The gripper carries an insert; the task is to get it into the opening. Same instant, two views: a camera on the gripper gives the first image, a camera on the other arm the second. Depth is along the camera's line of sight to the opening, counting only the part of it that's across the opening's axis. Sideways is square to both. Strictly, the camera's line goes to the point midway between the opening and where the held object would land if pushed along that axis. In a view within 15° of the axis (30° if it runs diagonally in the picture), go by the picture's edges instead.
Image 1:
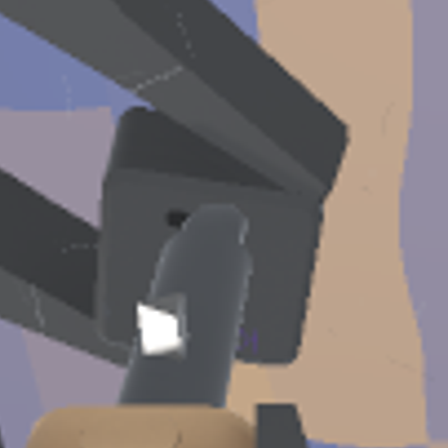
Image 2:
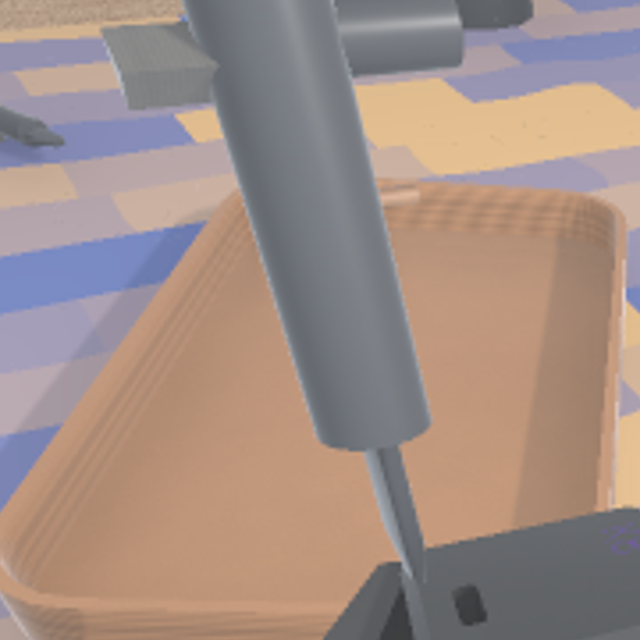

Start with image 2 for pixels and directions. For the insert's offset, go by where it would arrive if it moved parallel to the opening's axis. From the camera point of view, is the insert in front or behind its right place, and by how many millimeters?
Behind, 2.1 mm

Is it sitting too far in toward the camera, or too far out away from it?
Too far out away from it

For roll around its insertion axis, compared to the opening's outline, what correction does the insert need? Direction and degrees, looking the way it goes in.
Clockwise 11°

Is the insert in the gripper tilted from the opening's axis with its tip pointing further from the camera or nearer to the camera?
further

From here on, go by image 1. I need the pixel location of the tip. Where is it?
(219,207)

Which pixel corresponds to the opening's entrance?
(197,222)

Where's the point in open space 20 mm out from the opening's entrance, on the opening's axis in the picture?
(187,318)

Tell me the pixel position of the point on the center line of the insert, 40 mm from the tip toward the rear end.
(167,423)

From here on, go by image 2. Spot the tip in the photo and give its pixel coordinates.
(415,576)

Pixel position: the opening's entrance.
(469,604)

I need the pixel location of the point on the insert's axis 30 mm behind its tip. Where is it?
(298,146)

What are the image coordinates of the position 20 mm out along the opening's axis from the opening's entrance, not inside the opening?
(407,344)

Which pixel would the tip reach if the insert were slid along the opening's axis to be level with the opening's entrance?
(422,603)

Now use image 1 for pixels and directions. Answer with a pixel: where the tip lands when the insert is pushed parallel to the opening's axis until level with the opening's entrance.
(220,197)
